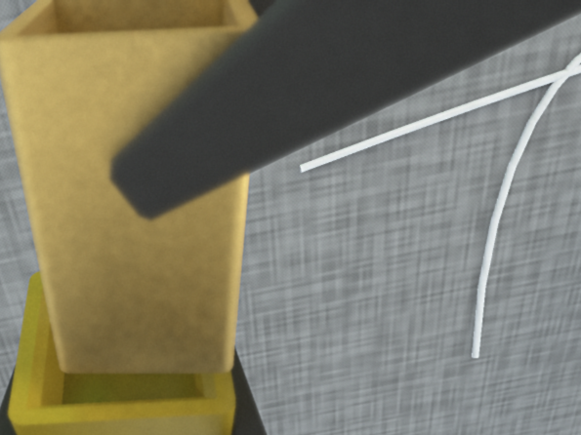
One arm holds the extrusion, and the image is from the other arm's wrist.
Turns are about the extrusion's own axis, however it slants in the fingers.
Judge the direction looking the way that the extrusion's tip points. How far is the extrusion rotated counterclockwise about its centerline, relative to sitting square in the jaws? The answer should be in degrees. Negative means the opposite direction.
-3.9
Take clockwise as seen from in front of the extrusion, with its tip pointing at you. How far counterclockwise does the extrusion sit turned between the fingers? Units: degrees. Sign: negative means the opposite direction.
3.9
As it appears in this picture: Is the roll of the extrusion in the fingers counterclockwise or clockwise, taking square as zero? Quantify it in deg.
Clockwise, 3.9°
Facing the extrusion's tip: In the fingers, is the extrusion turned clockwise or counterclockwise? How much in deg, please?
Counterclockwise, 3.9°
